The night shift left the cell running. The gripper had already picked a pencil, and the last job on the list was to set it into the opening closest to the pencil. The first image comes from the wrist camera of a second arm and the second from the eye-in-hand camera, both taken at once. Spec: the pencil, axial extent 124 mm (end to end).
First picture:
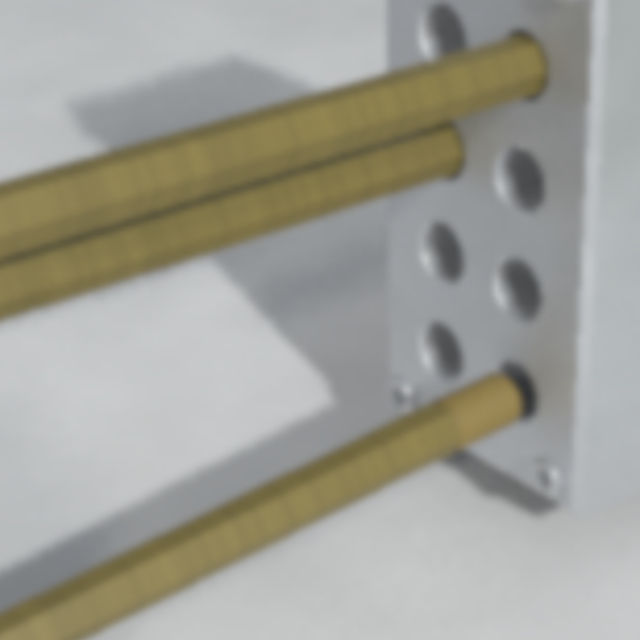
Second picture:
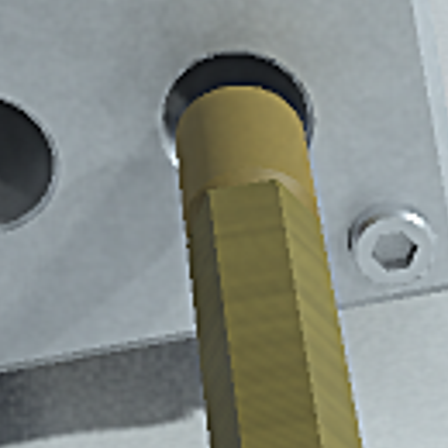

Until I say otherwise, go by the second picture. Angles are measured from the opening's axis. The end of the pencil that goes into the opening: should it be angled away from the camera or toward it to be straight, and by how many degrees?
Away from the camera, 5°
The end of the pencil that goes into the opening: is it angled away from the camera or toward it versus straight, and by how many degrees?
Toward the camera, 5°
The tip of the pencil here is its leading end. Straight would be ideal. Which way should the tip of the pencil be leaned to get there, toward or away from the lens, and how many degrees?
Away from the lens, 5°
